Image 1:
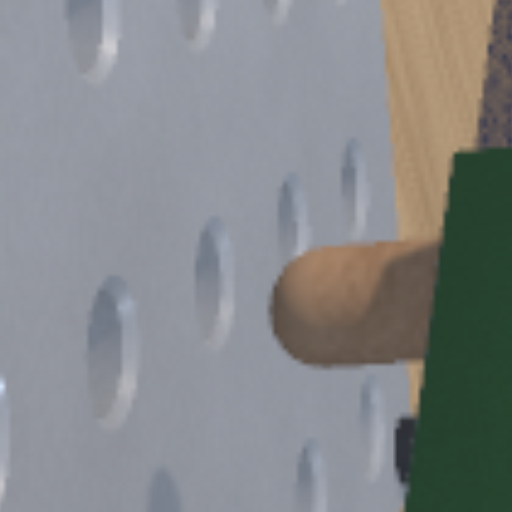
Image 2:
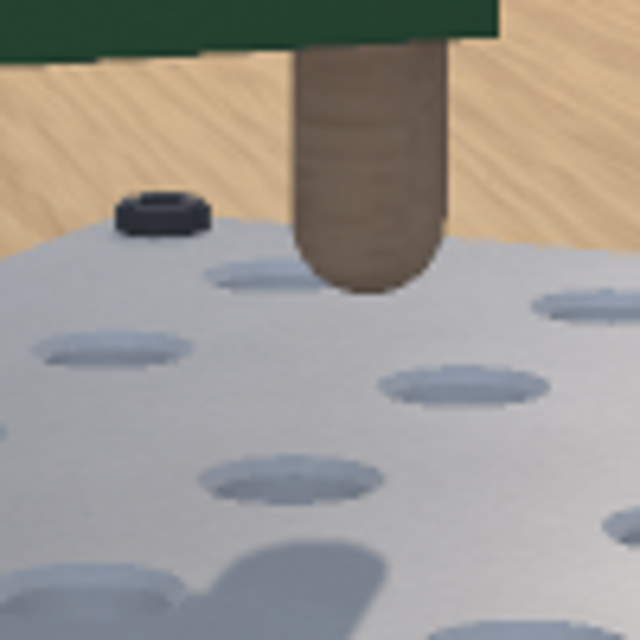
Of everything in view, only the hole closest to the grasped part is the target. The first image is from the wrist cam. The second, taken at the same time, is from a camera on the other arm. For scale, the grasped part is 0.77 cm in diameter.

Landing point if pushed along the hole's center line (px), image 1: (131, 321)
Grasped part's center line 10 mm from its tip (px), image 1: (419, 299)
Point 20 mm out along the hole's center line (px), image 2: (290, 81)
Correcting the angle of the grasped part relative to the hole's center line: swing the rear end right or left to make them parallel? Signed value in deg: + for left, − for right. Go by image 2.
0
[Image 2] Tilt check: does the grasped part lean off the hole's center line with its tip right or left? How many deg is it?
0°
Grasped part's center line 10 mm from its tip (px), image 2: (369, 89)
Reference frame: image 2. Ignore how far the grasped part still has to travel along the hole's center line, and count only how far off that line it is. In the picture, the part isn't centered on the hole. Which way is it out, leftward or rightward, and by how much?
Rightward, 3.8 mm
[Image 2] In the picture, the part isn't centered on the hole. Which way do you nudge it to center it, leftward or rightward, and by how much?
Leftward, 3.8 mm
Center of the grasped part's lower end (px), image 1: (272, 310)
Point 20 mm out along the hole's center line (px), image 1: (414, 329)
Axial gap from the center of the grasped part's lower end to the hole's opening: 9.7 mm
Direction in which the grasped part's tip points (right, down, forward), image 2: [0.02, 0.95, 0.32]
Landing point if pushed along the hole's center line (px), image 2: (367, 482)
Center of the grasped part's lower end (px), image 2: (368, 292)
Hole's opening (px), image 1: (113, 352)
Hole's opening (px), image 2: (290, 479)
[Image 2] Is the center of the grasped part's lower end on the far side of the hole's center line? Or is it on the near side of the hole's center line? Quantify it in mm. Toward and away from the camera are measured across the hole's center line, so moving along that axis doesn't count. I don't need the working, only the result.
0.6 mm to the near side
